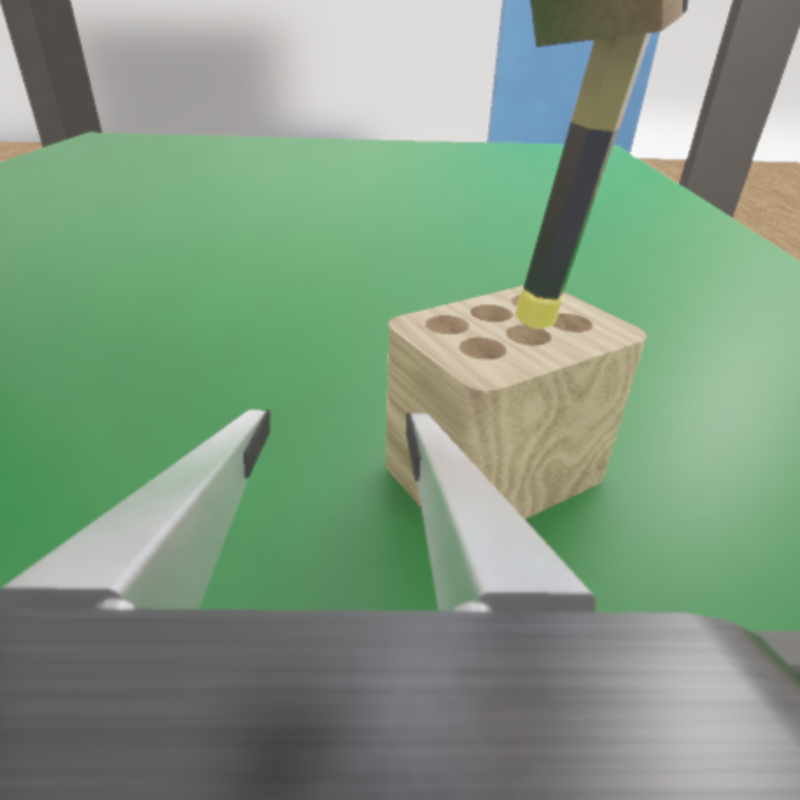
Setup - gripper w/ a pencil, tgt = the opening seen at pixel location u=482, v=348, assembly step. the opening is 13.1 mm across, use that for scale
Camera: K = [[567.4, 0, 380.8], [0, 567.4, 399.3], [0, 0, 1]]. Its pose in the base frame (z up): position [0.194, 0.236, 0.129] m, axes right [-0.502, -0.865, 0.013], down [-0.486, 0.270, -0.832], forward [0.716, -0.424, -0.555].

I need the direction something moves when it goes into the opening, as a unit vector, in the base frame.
[0.00, 0.00, -1.00]
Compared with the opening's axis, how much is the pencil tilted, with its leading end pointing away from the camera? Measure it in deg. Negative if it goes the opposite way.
2.7
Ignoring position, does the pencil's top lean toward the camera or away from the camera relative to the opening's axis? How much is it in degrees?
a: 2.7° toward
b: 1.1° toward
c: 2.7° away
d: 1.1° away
a
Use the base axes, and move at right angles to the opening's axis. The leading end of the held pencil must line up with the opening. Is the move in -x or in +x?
+x
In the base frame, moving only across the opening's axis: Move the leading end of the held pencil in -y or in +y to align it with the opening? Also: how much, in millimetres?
+y, 9.6 mm
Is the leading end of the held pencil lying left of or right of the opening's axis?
Right
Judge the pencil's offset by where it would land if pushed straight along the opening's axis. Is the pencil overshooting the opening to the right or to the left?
right
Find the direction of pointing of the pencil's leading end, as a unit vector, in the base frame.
[0.11, 0.04, -0.99]
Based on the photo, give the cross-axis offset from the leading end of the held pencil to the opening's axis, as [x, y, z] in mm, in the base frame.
[7.8, 9.6, 0.0]
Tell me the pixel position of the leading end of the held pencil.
[534, 320]
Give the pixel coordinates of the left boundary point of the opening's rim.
[459, 345]
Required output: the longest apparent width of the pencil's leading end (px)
33 px
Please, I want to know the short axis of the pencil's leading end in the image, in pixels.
15 px
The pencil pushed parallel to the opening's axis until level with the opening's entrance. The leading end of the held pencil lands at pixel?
[528, 352]
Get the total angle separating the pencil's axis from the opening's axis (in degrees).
6.8°
